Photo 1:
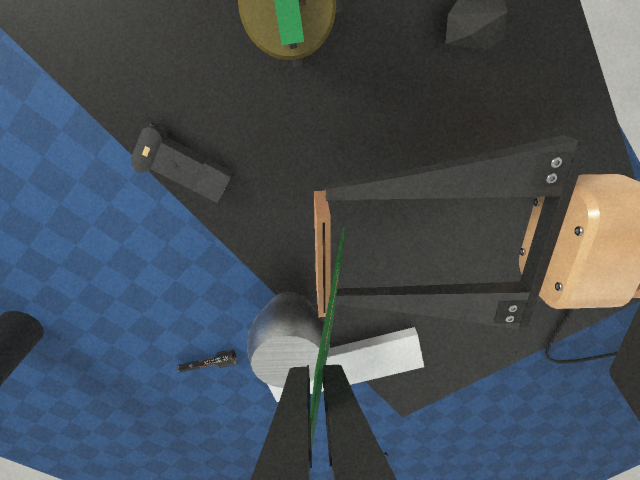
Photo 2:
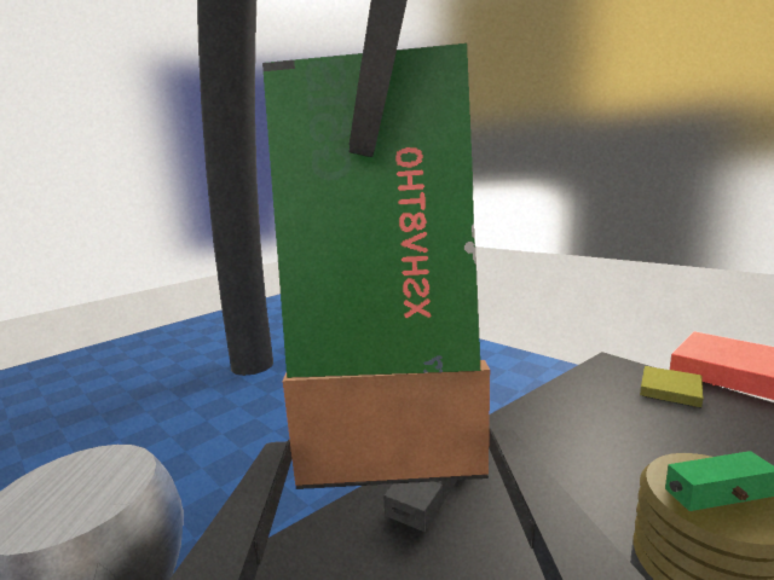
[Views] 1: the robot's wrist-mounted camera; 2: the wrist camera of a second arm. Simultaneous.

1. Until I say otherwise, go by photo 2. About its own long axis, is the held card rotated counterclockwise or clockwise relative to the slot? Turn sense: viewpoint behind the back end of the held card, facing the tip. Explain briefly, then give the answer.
Across its tip, its midline runs from [292, 377] to [475, 370]
Matched to the slot, that would run from [290, 380] to [474, 368]
So it's rolled about 5° clockwise
Answer: Clockwise
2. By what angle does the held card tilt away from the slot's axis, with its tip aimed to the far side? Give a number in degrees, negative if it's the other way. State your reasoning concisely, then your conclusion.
If it were straight, the held card would be seen about 64° from end-on
It's seen about 75° from end-on
Its back end leans 75 - 64 = 11° to the far side, so its tip points to the near side
Answer: -11
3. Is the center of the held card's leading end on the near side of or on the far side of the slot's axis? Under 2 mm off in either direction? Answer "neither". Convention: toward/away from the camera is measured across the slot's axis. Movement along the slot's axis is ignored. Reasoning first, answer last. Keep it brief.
Photo 2: tip at [382, 374], slot at [386, 370]
Photo 1: tip at [338, 274], slot at [324, 271]
Let g be the gap along the axis, d the offset away from photo 2's camera, and s the offset to the right in photo 2
s ≈ -1.2 mm
In photo 2 it looks -1.1 mm out along the axis: 0.9 g + 0.44 d = -1.1
In photo 1 it looks 6.7 mm across the axis (right is positive): -1.0 d + 0.08 s = 6.7
Solving: g = 2.1 mm, d = -6.8 mm
Answer: Near side
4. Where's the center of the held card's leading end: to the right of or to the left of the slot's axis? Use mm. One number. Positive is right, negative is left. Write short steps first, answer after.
Tip at [382, 374], slot at [386, 370]
Gap along the axis ≈ 2.2 mm
Pushed straight in, it lands at [382, 381]
Its miss has a component of 4.2 px left
Scale that way ≈ 3.49 px/mm
Offset = 4.2 / 3.49 = 1.2 mm
Answer: -1.2
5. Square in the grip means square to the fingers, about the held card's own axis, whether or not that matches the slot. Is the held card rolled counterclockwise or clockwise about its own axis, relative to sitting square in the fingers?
Clockwise
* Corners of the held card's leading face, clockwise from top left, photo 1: [342, 229], [344, 230], [334, 314], [332, 313]
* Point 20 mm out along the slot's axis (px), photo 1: [327, 294]
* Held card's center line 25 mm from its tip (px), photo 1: [332, 306]
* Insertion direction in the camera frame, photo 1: [-0.05, -0.47, 0.88]
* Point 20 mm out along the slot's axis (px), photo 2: [382, 305]
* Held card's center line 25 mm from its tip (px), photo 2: [376, 284]
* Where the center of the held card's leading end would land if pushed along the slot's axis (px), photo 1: [337, 272]
